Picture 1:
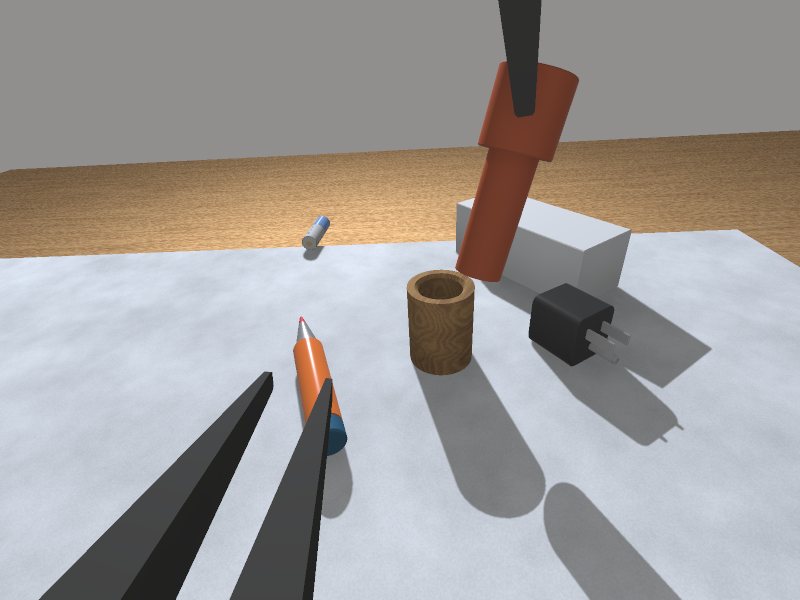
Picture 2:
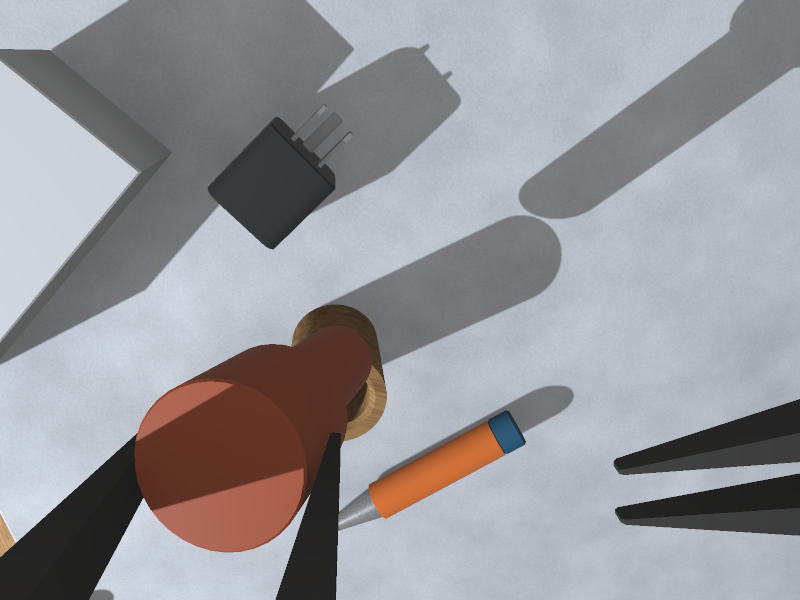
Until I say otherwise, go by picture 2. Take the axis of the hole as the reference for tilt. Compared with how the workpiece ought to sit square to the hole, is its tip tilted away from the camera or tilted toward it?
Away from the camera

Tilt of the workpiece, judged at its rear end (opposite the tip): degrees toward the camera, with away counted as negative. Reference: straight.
13°

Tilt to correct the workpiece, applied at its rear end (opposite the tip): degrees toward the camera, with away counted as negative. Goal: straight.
-13°

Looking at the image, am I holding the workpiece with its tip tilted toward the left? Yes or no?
No

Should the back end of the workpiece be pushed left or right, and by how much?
Right, 14°

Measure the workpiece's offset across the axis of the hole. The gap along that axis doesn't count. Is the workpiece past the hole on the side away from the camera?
No

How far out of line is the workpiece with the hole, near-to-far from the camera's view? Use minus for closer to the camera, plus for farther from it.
-19.7 mm

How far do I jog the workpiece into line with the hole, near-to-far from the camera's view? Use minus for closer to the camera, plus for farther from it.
+19.7 mm
